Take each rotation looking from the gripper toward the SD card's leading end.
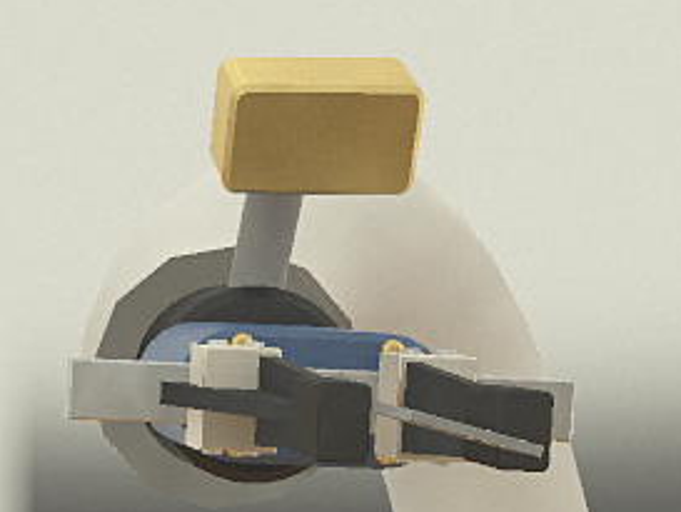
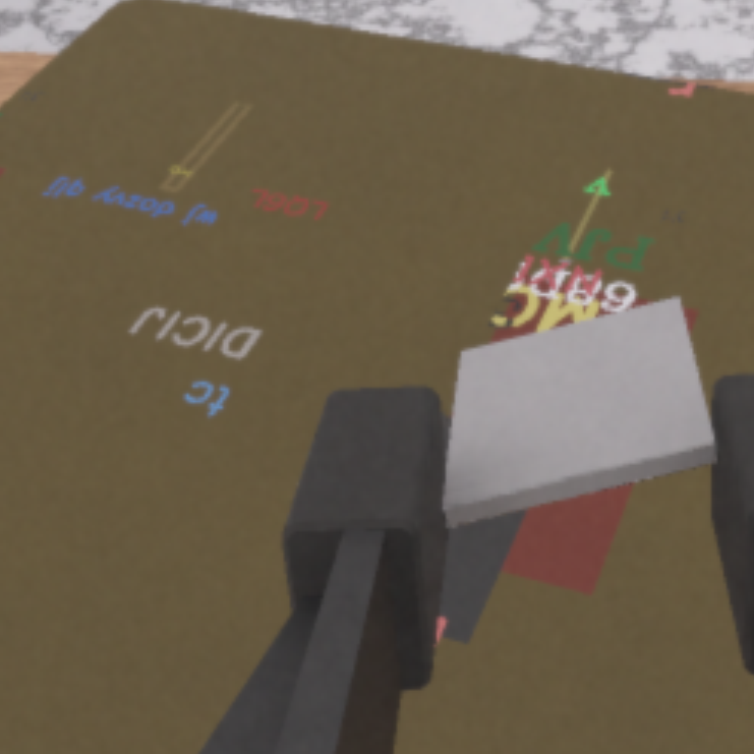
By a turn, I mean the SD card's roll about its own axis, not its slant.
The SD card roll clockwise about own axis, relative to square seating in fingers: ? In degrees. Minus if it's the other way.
-13
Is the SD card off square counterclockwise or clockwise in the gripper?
Counterclockwise
